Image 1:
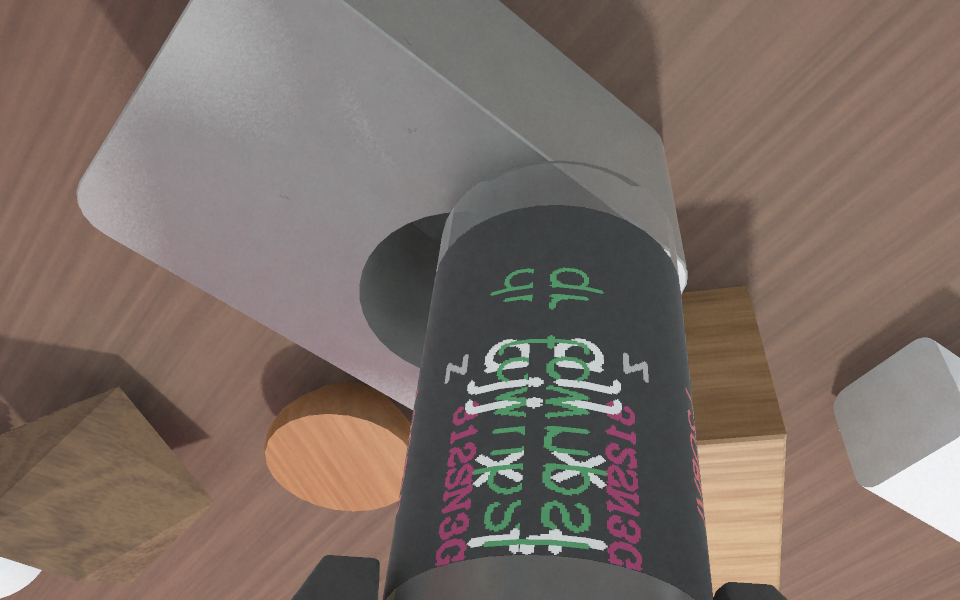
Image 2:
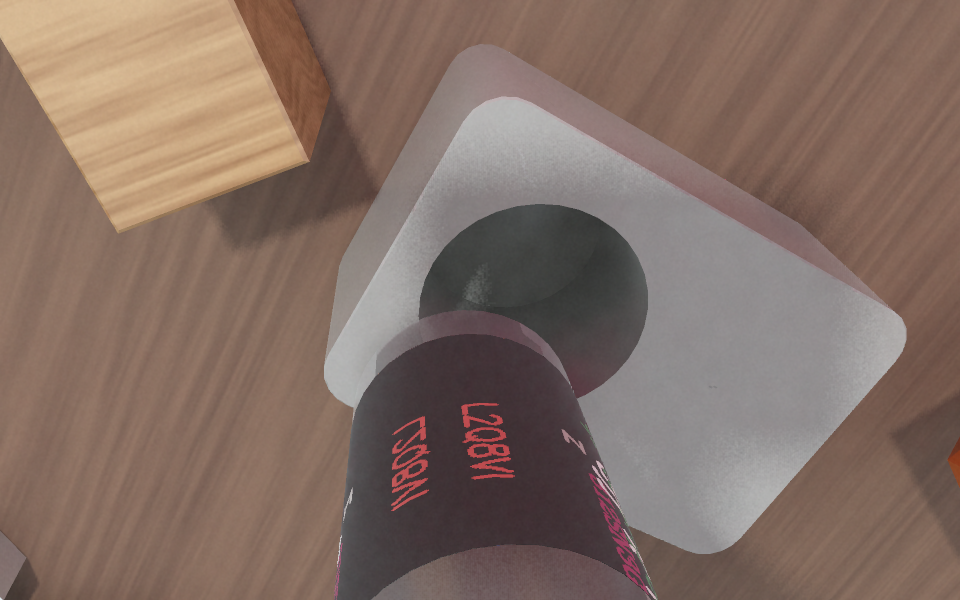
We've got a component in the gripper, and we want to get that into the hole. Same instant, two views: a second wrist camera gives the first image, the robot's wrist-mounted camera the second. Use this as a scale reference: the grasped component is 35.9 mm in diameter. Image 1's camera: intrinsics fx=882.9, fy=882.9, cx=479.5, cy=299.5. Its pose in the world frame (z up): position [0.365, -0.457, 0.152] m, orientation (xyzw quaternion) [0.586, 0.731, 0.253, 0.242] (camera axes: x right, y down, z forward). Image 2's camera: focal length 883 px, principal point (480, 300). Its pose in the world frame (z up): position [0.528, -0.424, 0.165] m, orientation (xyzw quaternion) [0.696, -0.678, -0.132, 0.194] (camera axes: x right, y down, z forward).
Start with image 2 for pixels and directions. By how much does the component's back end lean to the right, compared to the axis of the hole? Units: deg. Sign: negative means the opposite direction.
+1.4
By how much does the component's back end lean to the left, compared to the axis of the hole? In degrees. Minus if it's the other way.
-1.4
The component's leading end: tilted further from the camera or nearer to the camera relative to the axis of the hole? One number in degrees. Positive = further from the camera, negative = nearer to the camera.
+5.6
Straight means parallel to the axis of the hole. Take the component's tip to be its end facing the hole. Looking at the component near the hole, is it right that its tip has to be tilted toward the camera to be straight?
Yes
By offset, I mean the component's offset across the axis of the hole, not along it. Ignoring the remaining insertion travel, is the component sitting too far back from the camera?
Yes.
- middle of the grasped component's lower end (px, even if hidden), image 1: (557, 244)
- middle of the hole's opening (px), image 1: (468, 302)
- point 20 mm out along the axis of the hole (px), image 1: (459, 388)
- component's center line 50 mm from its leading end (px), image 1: (548, 535)
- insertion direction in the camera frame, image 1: [0.06, -0.65, 0.75]
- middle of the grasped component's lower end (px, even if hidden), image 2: (463, 405)
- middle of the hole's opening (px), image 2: (534, 312)
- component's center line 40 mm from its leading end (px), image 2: (484, 556)
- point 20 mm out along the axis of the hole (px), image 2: (553, 378)
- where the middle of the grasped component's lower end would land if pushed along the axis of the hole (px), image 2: (462, 399)
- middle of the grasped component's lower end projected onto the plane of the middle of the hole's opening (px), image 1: (557, 238)
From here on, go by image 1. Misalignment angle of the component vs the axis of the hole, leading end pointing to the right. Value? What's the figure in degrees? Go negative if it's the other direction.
+1.2
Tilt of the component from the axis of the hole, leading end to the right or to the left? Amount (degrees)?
right, 1.2°
